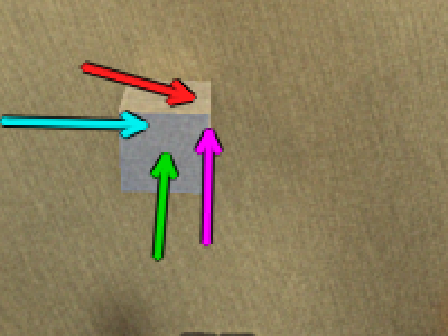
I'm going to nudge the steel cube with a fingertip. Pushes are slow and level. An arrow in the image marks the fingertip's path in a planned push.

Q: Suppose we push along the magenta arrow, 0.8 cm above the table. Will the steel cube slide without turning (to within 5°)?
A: No
